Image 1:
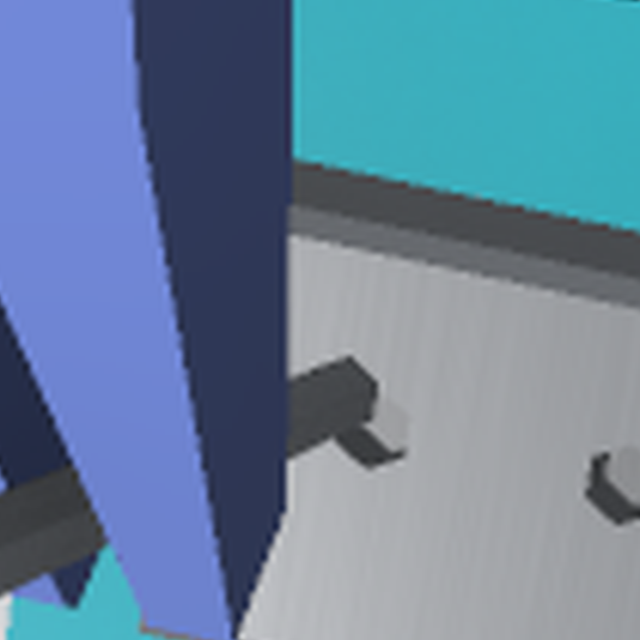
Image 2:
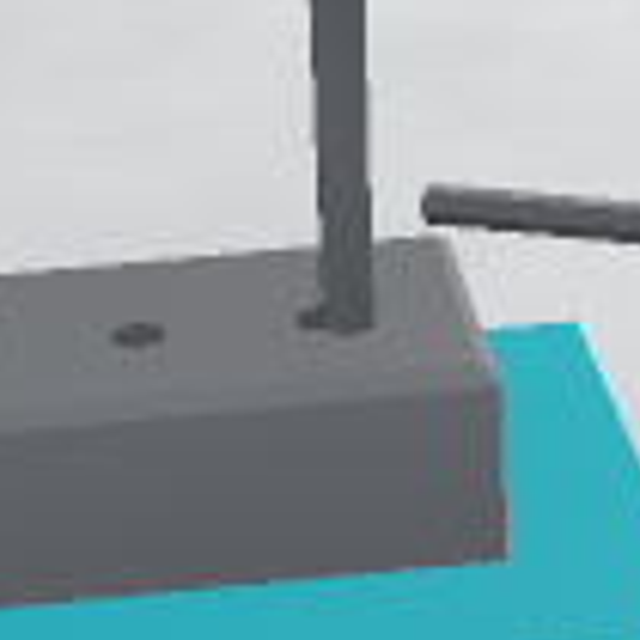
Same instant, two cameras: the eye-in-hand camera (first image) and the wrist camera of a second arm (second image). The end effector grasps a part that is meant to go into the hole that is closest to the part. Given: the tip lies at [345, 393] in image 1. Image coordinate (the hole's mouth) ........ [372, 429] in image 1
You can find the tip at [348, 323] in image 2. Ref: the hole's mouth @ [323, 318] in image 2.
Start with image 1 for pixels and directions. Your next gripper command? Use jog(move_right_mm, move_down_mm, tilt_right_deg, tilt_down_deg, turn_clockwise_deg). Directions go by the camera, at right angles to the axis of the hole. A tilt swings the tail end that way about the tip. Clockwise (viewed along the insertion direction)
jog(1.7, 2.4, 0, 3, 0)
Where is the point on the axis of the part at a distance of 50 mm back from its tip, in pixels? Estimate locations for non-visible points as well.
[49, 521]
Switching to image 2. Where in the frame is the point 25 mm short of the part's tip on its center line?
[339, 65]
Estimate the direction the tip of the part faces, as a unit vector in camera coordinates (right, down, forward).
[0.05, 0.86, 0.50]
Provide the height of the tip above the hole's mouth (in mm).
0 mm
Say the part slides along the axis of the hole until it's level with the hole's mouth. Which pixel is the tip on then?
[348, 326]
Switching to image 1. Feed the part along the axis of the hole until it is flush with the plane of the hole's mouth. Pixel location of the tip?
[346, 392]
